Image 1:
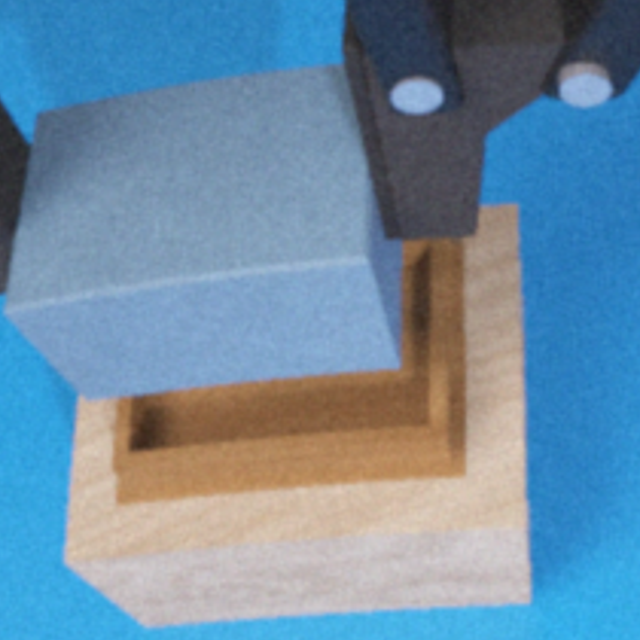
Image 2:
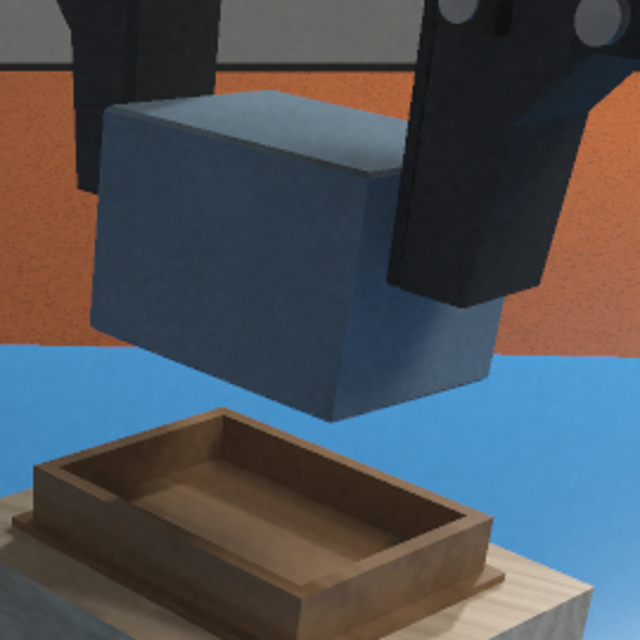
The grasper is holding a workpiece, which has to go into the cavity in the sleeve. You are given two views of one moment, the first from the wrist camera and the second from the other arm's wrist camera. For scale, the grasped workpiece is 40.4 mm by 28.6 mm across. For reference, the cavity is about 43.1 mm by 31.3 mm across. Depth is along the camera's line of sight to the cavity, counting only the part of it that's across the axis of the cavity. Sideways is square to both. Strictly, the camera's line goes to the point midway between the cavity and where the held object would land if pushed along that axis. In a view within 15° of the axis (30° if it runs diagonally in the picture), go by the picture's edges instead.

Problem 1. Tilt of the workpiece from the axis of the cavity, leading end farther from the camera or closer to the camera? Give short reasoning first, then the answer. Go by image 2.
If it were straight, the workpiece would be seen about 71° from end-on
It's seen about 73° from end-on
Its rear end leans 73 - 71 = 2° farther from the camera, so its leading end points closer to the camera
Answer: closer
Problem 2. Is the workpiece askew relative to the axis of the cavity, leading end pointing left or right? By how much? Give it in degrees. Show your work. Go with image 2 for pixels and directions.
Leading end at [283, 354]
20 mm back along its center line: [305, 187]
If it were straight, that would be at [301, 188]
The difference has a component of 4.7 px right
At about 8.63 px/mm, that's 4.7 / 8.63 = 0.5 mm
Its rear end leans asin(0.5 / 20) = 1° that way, so its leading end points left
Answer: 1° left
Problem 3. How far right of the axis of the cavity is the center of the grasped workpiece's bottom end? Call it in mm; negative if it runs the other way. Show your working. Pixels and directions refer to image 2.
Leading end at [283, 354], cavity at [257, 490]
Gap along the axis ≈ 17.9 mm
Pushed straight in, it lands at [269, 488]
Its miss has a component of 11.4 px right
Scale that way ≈ 7.77 px/mm
Offset = 11.4 / 7.77 = 1.5 mm
Answer: 1.5
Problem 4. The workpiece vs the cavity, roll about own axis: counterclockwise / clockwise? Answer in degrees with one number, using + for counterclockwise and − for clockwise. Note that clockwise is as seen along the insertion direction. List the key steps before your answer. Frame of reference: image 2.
Across its leading end, its midline runs from [173, 314] to [409, 401]
Matched to the cavity, that would run from [173, 314] to [409, 401]
So it's rolled about 0°
Answer: 0
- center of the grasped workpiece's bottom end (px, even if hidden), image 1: [245, 287]
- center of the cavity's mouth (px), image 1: [279, 340]
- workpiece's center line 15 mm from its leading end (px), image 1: [215, 228]
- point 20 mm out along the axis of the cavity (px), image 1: [246, 268]
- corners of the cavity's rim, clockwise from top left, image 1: [145, 270], [431, 239], [430, 425], [127, 453]
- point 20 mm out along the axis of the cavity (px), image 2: [273, 339]
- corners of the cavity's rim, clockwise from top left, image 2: [58, 466], [223, 414], [467, 515], [300, 585]
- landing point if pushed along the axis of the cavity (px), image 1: [274, 350]
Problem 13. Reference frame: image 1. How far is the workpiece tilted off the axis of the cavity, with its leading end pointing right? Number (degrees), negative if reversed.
1
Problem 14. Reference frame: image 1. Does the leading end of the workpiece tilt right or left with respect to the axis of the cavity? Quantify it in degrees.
1° right
